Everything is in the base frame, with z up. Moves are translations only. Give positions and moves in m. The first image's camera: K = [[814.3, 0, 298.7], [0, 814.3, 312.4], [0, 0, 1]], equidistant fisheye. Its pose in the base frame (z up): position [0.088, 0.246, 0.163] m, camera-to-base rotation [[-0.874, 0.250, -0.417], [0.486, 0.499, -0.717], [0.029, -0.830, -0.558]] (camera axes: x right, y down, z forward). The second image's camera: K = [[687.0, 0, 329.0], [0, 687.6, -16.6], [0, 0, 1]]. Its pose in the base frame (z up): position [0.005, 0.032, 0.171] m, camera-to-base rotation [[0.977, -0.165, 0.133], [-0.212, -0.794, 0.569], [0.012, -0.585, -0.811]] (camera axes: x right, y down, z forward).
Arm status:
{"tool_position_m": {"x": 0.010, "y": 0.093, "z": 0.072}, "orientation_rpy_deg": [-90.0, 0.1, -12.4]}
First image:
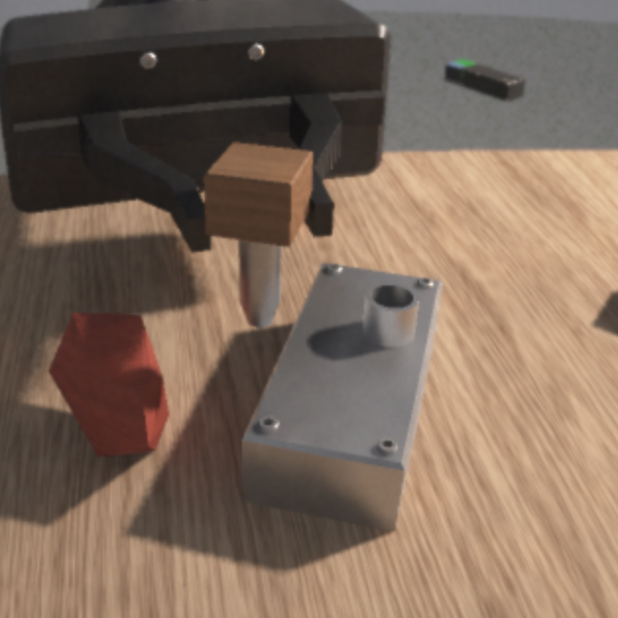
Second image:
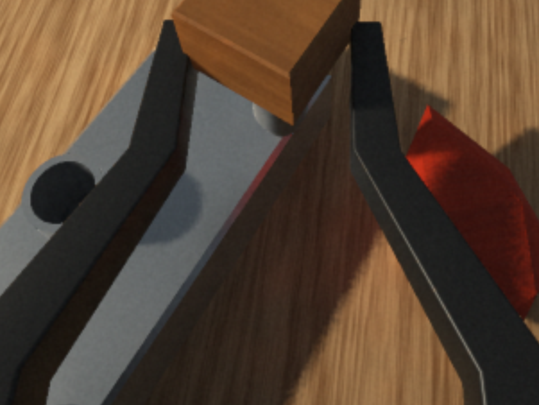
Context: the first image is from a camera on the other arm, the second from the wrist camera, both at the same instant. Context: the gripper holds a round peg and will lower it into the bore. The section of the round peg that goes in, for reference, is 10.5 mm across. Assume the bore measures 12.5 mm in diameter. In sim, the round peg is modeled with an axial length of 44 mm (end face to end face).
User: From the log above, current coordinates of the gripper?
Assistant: {"x": 0.010, "y": 0.093, "z": 0.072}

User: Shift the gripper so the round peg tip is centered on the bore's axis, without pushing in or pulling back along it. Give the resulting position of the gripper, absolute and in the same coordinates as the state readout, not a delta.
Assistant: {"x": -0.034, "y": 0.090, "z": 0.072}

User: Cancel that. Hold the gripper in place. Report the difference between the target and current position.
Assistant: {"x": 0.000, "y": 0.000, "z": 0.000}
